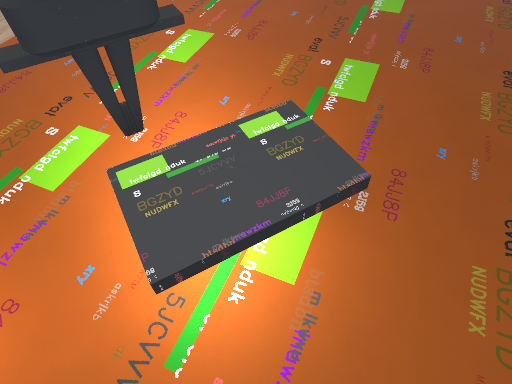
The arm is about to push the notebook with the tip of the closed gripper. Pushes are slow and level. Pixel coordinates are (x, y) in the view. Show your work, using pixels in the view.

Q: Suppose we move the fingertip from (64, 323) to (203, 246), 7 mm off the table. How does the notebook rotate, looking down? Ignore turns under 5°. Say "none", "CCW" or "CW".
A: Center of mass: (236, 178)
Looking along the push, its line passes 33 mm right of the center of mass.
Pushing on the right turns it counterclockwise.
Answer: CCW
